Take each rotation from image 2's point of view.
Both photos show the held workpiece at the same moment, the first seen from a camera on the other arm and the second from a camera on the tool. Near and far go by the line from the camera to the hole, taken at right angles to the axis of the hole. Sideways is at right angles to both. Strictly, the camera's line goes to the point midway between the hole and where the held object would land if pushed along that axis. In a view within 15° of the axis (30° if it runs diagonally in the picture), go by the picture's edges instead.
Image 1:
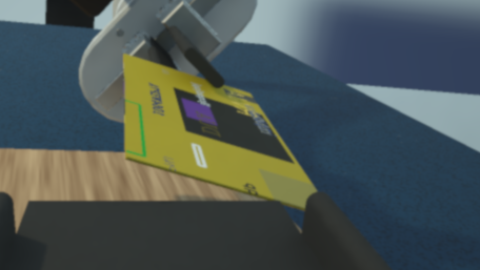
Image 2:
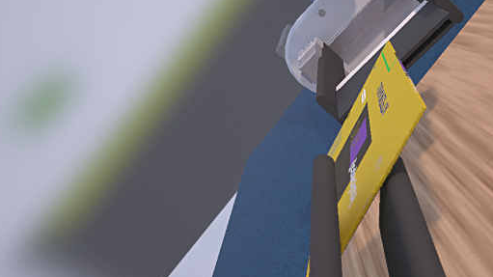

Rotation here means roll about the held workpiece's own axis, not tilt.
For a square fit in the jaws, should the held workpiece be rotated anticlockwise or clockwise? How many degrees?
26° anticlockwise

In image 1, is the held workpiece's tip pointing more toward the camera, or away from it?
toward
